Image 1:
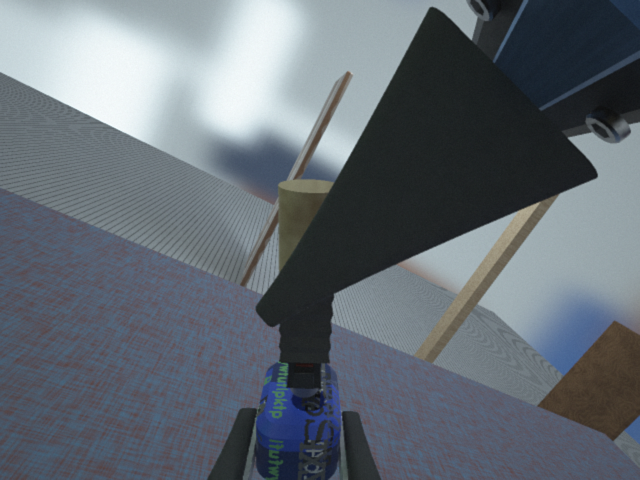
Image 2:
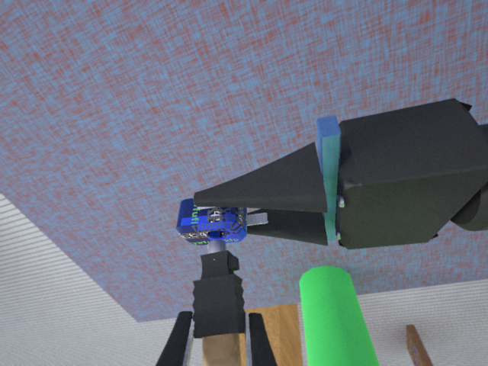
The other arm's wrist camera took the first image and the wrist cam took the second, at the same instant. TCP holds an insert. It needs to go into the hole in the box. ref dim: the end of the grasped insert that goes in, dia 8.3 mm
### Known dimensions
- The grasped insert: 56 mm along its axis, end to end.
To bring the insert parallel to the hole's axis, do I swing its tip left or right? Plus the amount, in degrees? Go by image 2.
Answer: Right, 7°
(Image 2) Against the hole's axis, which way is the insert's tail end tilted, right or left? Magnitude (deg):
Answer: Right, 7°
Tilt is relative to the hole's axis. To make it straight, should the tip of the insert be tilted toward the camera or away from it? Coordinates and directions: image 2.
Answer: The tip should be tilted 2° toward the camera.
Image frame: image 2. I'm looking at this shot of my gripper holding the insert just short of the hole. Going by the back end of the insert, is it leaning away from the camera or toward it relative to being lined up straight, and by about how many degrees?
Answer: Toward the camera, 2°
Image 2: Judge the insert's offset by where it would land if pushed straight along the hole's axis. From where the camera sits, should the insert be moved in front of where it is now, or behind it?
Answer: in front
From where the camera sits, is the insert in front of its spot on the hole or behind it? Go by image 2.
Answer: behind
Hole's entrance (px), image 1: (308, 397)
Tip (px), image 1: (304, 386)
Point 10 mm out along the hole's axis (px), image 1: (310, 366)
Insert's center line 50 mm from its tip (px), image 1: (310, 213)
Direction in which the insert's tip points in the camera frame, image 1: [-0.05, 0.93, 0.37]
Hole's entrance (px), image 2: (217, 235)
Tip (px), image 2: (216, 243)
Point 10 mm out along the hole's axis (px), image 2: (215, 256)
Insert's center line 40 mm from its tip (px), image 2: (221, 346)
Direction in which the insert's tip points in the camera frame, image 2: [-0.10, -0.83, 0.54]
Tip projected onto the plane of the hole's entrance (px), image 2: (217, 236)
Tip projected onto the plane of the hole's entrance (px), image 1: (303, 396)
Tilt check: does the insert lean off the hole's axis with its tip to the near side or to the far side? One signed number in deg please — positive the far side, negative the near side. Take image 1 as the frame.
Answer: 7
